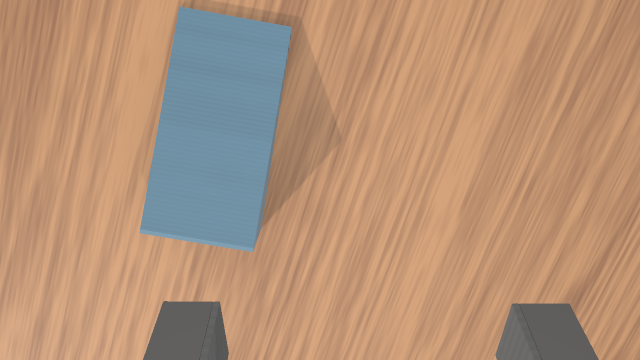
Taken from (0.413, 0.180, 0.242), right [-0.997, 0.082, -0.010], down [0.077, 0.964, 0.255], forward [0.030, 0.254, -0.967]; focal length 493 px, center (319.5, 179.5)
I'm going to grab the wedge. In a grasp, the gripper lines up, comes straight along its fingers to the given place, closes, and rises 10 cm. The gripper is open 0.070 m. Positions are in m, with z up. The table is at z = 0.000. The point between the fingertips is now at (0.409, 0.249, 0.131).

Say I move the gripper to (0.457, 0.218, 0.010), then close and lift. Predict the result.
A finger hits the wedge on the way in.

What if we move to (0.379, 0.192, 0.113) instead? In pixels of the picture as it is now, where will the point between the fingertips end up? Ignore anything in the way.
(459, 86)

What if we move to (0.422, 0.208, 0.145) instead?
(294, 193)
